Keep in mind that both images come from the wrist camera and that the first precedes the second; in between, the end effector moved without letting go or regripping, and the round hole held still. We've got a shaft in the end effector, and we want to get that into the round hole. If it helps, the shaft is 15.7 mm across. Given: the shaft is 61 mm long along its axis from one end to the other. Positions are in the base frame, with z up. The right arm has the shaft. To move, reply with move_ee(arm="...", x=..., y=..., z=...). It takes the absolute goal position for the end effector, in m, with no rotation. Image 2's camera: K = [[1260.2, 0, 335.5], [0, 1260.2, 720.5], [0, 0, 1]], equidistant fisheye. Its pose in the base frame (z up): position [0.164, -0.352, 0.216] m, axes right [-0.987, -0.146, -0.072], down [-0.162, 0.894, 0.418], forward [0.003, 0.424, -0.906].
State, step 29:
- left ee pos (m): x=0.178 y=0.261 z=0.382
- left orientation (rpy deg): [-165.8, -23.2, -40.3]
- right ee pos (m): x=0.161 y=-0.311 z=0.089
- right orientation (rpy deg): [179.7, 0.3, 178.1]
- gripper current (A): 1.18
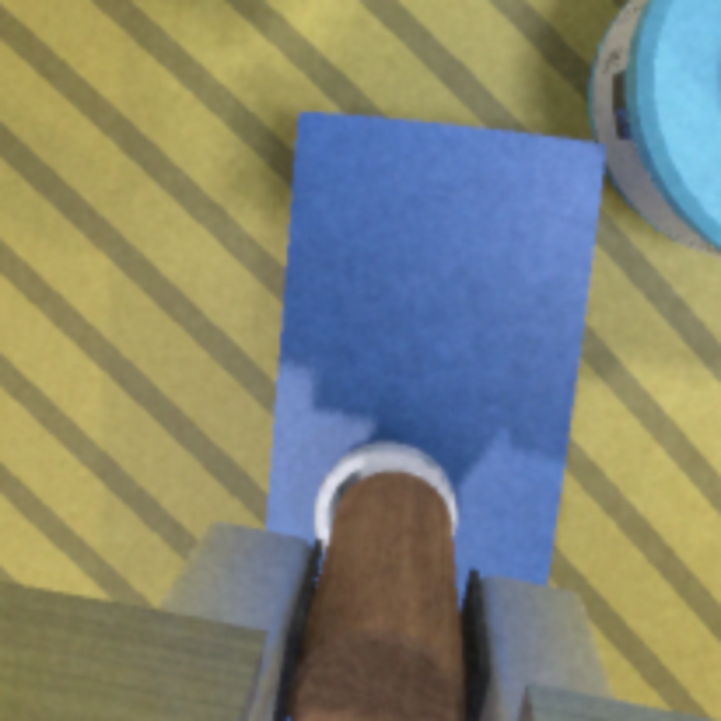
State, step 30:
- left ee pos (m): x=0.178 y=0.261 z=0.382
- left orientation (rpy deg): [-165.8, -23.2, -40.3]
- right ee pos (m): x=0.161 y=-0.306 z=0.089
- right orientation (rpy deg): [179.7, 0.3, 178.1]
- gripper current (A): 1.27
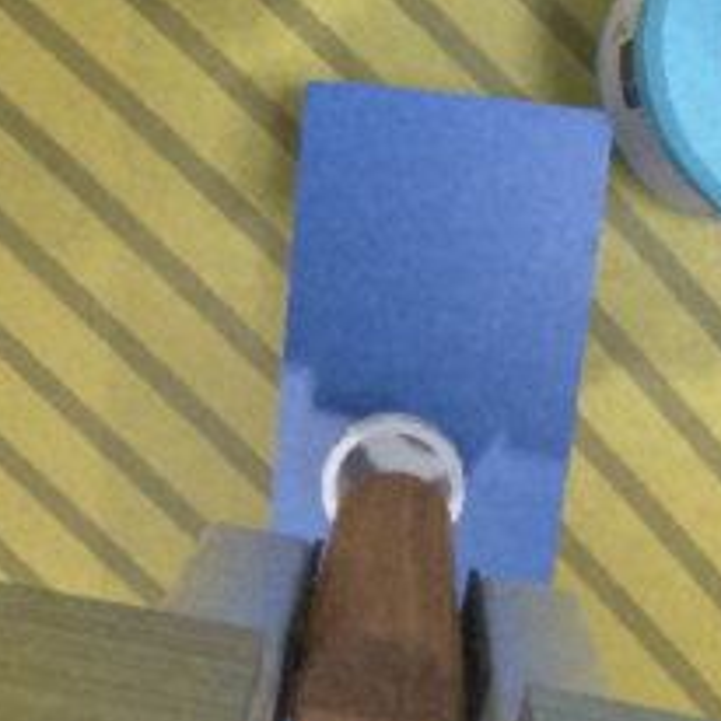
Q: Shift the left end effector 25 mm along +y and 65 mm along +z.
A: move_ee(arm="left", x=0.178, y=0.286, z=0.447)

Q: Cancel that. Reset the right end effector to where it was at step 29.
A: move_ee(arm="right", x=0.161, y=-0.311, z=0.089)
